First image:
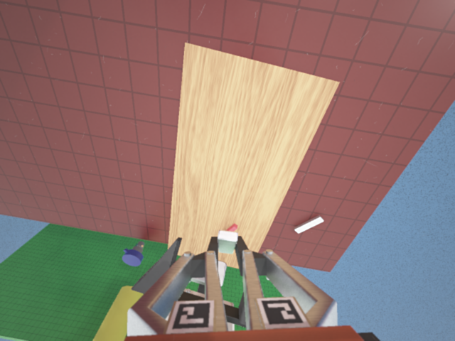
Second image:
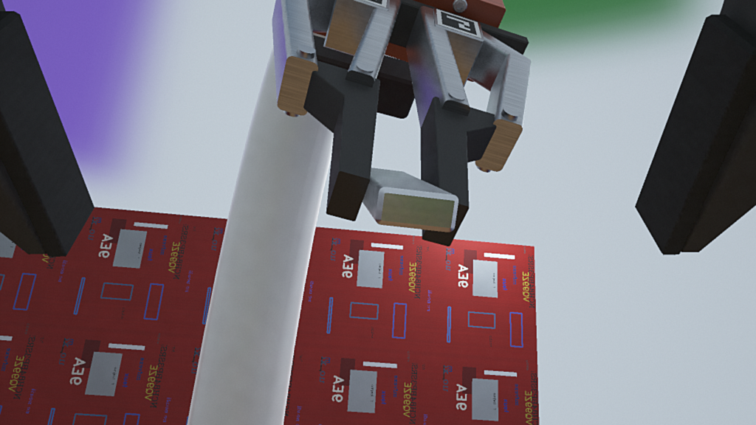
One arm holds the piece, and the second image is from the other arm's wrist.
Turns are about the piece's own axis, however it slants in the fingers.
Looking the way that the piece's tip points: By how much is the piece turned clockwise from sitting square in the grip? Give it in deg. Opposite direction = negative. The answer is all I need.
+8.7
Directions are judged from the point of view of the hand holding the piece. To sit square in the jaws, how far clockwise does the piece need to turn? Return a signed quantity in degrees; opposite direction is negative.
-8.7
